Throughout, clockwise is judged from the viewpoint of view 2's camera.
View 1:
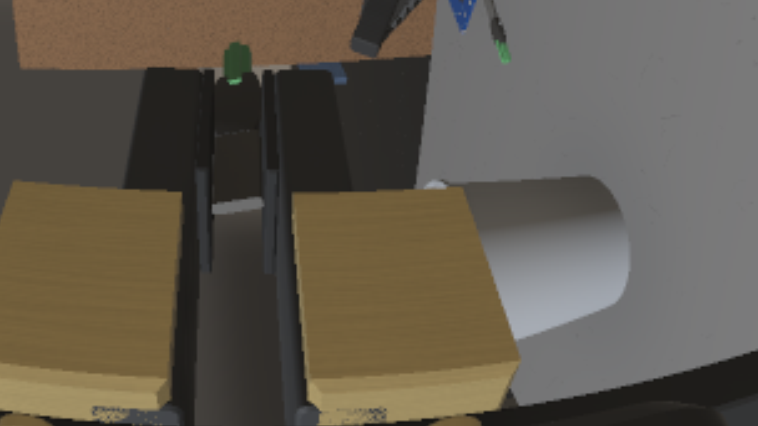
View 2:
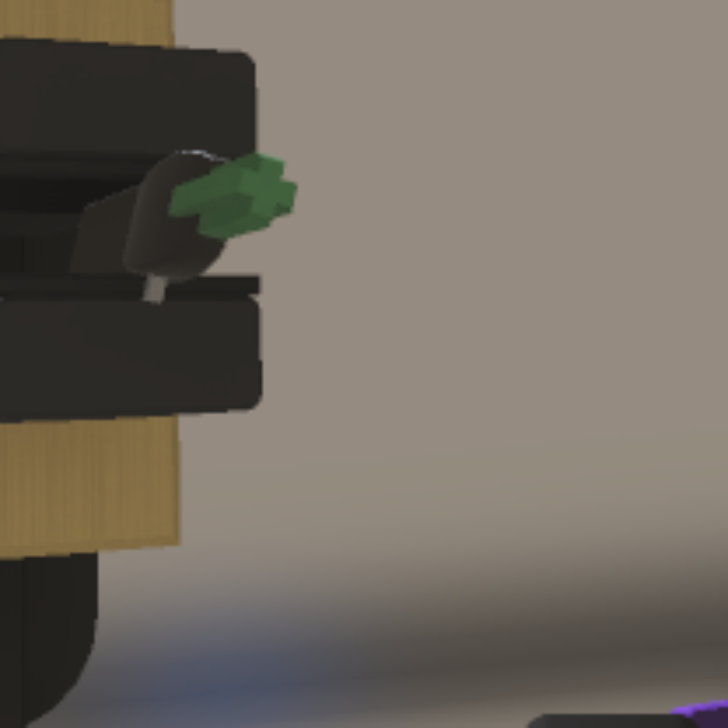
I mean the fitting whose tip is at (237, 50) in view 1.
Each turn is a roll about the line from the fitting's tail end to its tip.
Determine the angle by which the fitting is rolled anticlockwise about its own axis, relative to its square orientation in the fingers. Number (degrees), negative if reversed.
-14
